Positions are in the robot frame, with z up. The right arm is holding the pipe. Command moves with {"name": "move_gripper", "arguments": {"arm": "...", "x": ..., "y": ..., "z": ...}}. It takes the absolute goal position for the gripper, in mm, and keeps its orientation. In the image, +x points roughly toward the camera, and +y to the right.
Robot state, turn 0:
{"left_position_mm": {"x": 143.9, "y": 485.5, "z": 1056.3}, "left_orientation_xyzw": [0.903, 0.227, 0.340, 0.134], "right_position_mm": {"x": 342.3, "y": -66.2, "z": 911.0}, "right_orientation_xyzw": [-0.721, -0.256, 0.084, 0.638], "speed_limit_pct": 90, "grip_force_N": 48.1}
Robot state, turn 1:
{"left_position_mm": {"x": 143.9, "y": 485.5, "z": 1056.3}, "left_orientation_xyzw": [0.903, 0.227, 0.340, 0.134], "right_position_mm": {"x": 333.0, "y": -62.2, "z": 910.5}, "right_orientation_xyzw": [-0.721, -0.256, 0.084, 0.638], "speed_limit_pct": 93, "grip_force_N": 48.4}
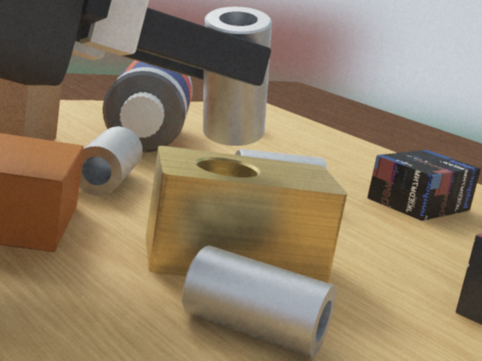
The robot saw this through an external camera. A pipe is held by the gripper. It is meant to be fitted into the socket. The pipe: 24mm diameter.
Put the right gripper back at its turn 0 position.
{"name": "move_gripper", "arguments": {"arm": "right", "x": 342.3, "y": -66.2, "z": 911.0}}
